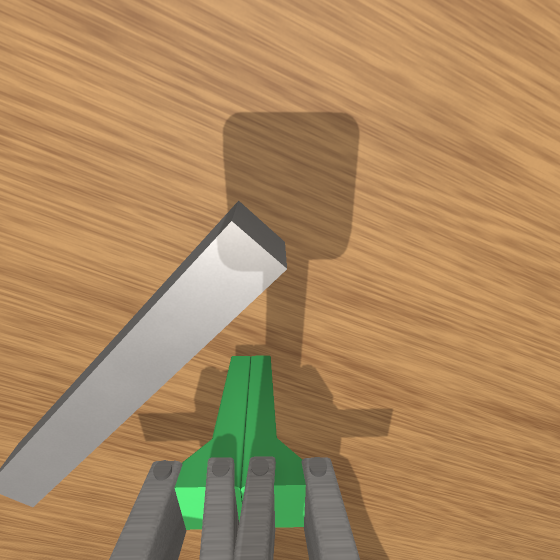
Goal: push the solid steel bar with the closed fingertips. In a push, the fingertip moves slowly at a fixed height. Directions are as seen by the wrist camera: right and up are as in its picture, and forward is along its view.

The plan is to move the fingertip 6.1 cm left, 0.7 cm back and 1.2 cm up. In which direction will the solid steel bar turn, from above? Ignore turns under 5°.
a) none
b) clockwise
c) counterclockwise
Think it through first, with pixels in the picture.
The push goes from [252, 376] to [86, 350].
In the picture, it goes mostly left.
The center of mass is at [120, 377].
The push's line passes above the center of mass.
Pushing left, above the center of mass, turns it counterclockwise.
Answer: c

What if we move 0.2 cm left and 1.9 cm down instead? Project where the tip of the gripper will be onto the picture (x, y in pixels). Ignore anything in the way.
[246, 423]

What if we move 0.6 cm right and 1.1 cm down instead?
[268, 404]
